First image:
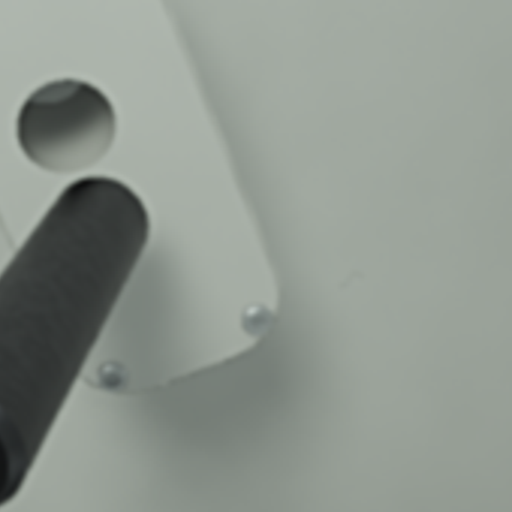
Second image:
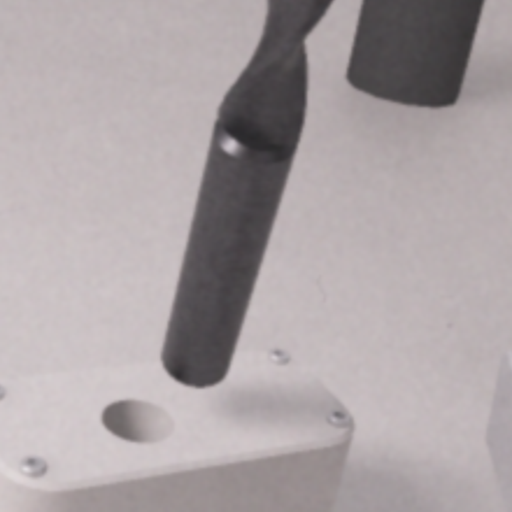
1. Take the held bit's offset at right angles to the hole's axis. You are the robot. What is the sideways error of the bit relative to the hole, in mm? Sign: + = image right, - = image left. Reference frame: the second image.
+8.3 mm
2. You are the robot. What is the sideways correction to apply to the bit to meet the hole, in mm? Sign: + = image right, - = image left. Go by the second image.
-8.3 mm
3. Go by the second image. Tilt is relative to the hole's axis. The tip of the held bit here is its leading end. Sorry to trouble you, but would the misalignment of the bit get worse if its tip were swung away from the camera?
Yes
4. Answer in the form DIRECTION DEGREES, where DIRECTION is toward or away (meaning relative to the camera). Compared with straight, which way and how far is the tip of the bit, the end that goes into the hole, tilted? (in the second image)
away 21
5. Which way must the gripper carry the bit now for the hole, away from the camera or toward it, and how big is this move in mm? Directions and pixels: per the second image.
Toward the camera, 5.0 mm.
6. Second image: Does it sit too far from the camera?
Yes.
